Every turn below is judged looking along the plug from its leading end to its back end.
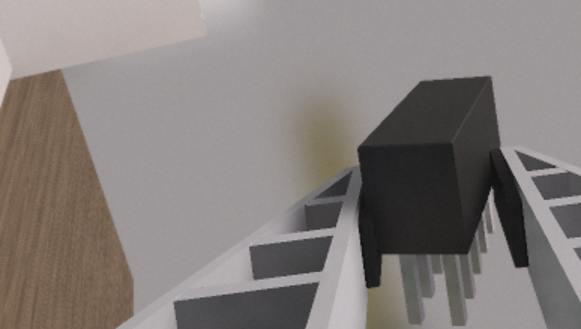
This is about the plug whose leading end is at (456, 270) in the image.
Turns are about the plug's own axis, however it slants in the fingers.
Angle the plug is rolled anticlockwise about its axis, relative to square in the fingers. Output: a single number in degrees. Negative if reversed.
17
